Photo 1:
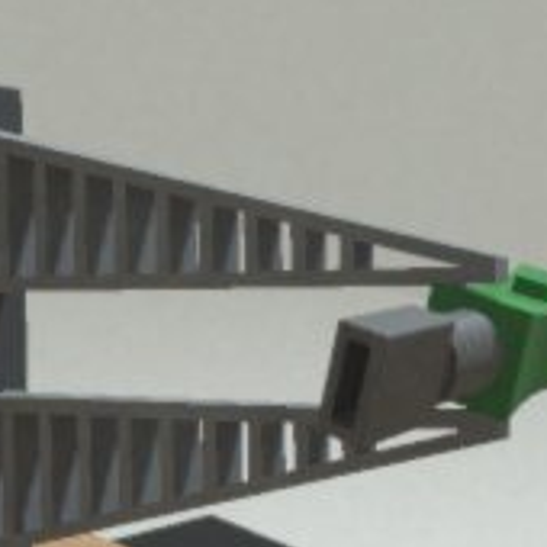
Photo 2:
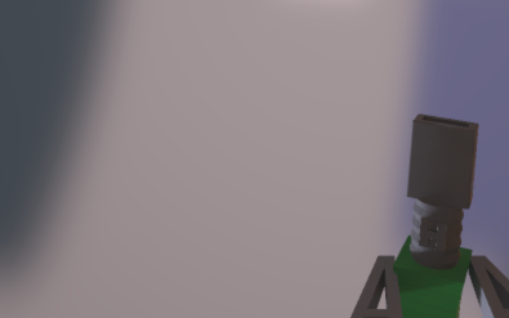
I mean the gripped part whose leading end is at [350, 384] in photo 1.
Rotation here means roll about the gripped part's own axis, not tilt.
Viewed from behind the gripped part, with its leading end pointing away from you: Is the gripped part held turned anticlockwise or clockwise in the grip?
anticlockwise
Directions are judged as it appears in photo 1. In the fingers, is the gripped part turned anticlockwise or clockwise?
clockwise
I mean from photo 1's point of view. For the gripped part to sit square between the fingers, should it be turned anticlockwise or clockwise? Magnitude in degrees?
anticlockwise, 18°
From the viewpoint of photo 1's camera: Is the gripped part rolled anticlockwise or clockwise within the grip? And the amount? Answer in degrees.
clockwise, 18°
